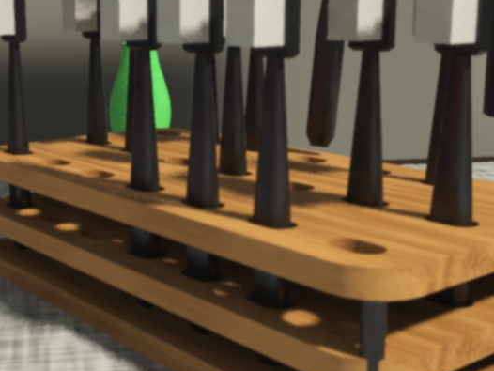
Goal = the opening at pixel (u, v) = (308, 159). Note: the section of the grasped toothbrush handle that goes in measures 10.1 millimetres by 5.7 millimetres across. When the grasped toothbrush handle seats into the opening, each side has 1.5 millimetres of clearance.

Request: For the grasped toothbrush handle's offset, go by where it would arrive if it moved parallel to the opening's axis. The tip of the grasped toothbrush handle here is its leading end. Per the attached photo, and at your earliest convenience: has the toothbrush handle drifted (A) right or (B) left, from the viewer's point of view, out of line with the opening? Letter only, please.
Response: A
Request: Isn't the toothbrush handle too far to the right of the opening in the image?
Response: Yes
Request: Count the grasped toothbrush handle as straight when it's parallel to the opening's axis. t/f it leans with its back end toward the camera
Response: false
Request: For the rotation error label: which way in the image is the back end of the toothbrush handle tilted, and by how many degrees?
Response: Right, 4°
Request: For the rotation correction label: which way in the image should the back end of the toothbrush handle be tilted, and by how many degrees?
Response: Left, 4°
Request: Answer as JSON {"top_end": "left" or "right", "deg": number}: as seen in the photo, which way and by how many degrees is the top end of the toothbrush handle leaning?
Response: {"top_end": "right", "deg": 4}
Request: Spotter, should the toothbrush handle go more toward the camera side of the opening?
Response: Yes
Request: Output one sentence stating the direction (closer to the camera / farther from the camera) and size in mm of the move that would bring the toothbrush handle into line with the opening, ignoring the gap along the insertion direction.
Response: Move it 9 mm closer to the camera.
